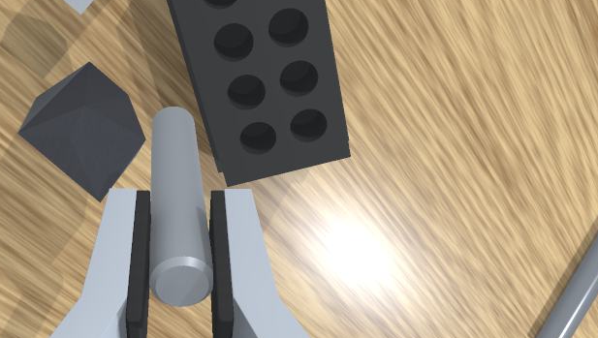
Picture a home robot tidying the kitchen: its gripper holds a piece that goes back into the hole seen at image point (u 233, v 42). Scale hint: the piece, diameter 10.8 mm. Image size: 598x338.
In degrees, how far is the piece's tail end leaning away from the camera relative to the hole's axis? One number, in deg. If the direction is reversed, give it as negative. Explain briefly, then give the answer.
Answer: If it were straight, the piece would be seen about 26° from end-on
It's seen about 26° from end-on
Its tail end leans 26 - 26 = 0°
Answer: 0
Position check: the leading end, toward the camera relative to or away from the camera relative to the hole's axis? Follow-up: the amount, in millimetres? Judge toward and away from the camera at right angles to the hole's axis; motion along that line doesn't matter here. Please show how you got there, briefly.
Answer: Leading end at (173, 124), hole at (233, 42)
Gap along the axis ≈ 33.9 mm
Pushed straight in, it lands at (174, 76)
Its miss has a component of 27.2 px away from the camera
Scale that way ≈ 3.17 px/mm
Offset = 27.2 / 3.17 = 8.6 mm
Answer: away, 8.6 mm
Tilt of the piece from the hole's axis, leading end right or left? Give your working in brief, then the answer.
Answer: Leading end at (173, 124)
50 mm back along its center line: (180, 246)
If it were straight, that would be at (169, 244)
The difference has a component of 10.4 px right
At about 5.59 px/mm, that's 10.4 / 5.59 = 1.9 mm
Its tail end leans asin(1.9 / 50) = 2° that way, so its leading end points left
Answer: left
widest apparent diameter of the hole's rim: 40 px
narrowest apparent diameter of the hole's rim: 38 px
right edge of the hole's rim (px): (253, 40)
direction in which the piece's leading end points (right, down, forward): [-0.07, -0.48, 0.88]
